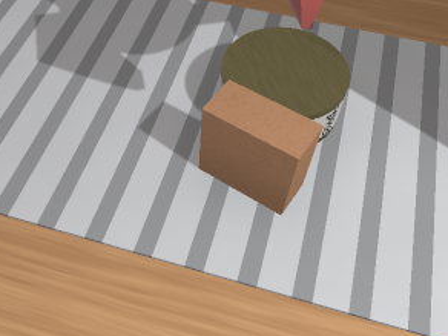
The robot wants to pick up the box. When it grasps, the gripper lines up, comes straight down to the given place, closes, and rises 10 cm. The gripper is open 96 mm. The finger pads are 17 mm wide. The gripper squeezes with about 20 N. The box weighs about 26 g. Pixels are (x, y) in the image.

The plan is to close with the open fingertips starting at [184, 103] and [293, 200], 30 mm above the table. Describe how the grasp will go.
It's held firmly, and lifts cleanly.
